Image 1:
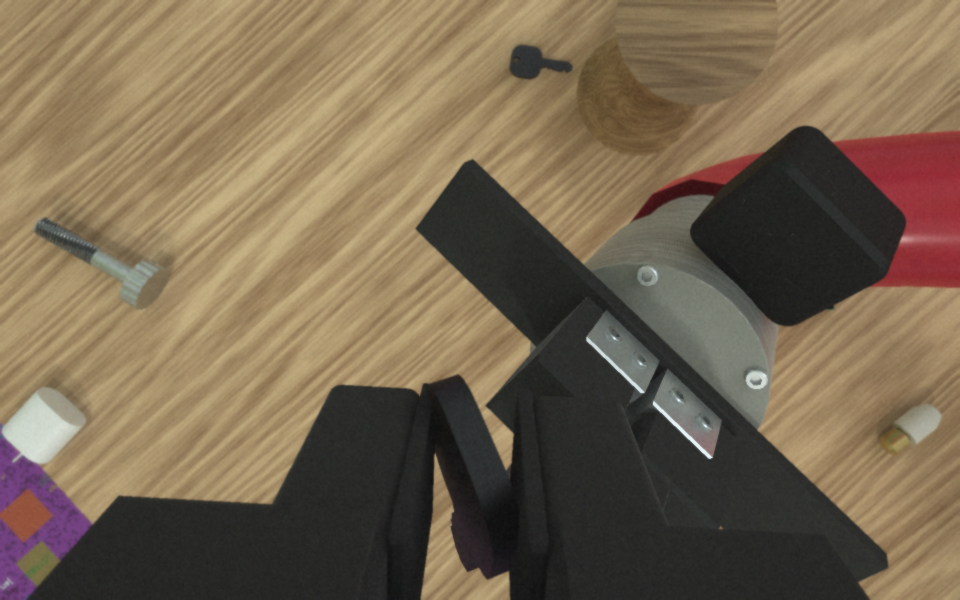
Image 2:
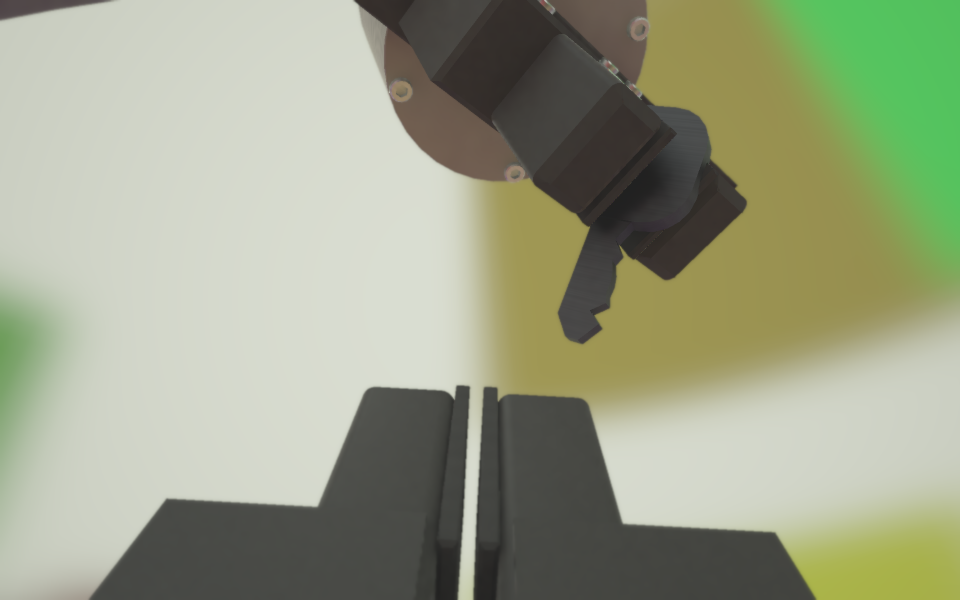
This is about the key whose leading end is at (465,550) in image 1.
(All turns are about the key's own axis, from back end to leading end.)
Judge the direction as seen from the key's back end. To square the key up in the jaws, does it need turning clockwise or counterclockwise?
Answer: clockwise
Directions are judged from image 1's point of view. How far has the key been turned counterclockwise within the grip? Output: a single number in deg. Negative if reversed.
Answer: +24.3
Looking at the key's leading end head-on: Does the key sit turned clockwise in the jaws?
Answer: yes
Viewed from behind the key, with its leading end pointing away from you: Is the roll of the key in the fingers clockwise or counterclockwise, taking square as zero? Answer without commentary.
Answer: counterclockwise
